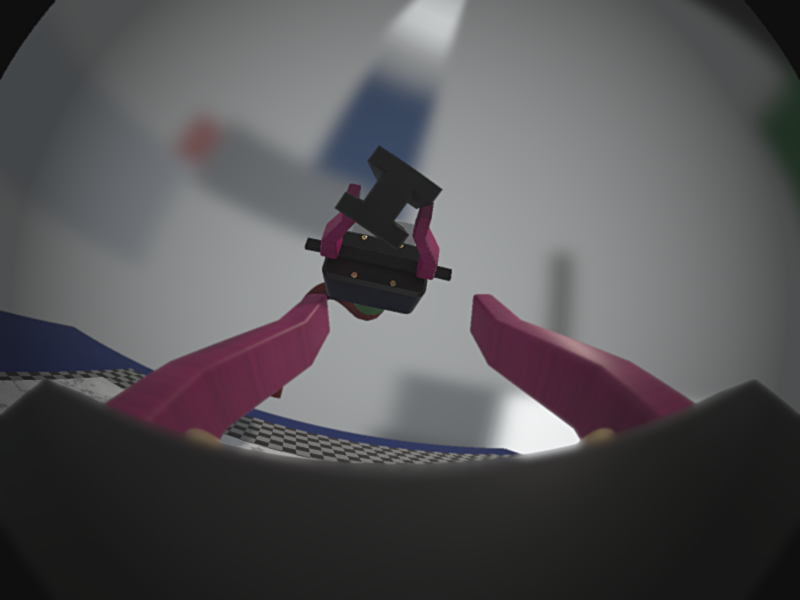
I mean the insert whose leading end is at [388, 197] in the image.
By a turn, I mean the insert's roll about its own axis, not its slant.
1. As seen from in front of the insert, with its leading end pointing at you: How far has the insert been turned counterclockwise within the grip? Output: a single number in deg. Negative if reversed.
-22
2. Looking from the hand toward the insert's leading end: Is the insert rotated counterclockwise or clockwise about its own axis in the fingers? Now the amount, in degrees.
22° counterclockwise
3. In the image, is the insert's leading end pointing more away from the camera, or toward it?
toward
